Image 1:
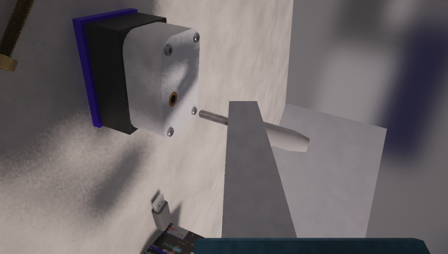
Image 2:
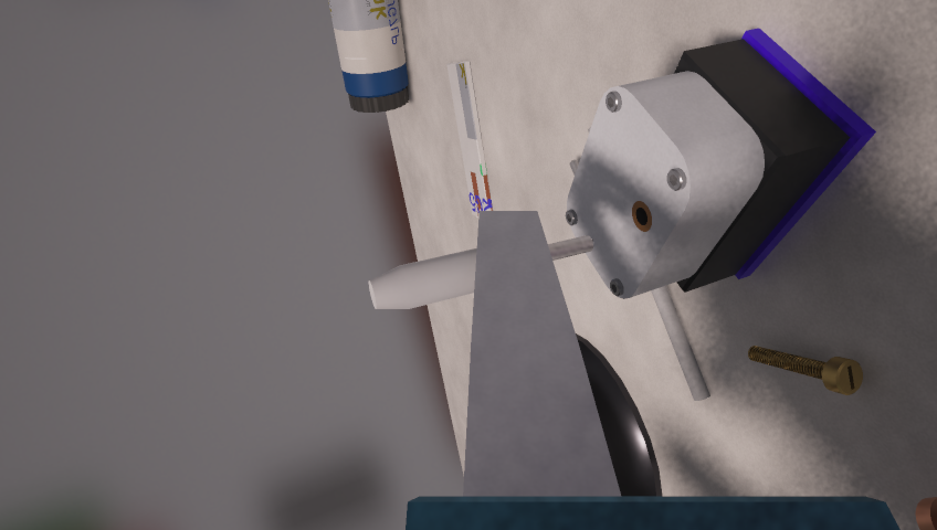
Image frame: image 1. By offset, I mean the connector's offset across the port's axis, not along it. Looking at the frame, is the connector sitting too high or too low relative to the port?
Too low
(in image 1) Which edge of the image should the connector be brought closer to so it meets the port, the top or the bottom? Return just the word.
top
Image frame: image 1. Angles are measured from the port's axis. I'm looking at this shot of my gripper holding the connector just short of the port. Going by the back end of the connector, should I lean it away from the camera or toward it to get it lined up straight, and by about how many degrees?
Toward the camera, 3.1°
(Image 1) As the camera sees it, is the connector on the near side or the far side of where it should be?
the near side
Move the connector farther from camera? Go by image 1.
Yes
